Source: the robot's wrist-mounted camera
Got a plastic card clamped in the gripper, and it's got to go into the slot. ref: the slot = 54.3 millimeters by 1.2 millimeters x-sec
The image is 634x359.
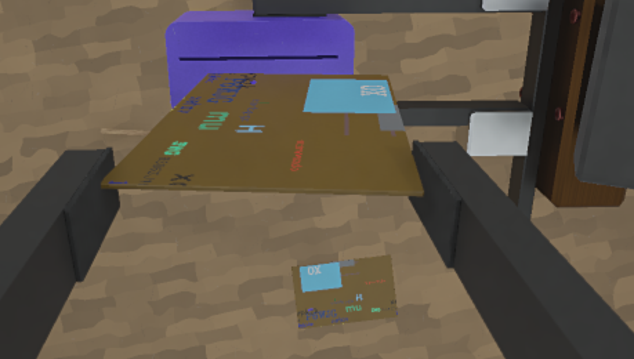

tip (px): (297, 75)
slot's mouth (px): (259, 58)
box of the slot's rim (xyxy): [182, 55, 335, 61]
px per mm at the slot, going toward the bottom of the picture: 2.9
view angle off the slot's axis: 9.4°
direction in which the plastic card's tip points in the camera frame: [0.07, -0.39, 0.92]
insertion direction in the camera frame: [-0.07, -0.36, 0.93]
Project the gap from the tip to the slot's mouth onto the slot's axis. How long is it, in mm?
Can't tell exactly from nearly end-on: about 12 to 34 mm. A look from the side would settle it.
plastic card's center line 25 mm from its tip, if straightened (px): (303, 93)
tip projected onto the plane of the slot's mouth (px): (292, 59)
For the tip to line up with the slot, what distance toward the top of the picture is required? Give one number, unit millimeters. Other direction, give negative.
0.7
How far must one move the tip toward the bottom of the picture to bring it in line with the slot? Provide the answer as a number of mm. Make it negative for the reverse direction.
-0.7
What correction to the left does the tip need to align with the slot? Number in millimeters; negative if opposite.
11.3
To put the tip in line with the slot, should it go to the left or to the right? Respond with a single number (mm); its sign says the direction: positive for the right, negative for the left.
-11.3
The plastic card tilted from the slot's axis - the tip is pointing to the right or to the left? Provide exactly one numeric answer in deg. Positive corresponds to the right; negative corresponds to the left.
7.7
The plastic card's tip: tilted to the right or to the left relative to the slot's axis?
right
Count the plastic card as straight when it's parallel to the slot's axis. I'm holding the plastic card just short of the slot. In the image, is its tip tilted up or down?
Up
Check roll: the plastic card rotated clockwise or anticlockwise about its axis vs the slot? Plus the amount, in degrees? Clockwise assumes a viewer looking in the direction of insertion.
0.0°
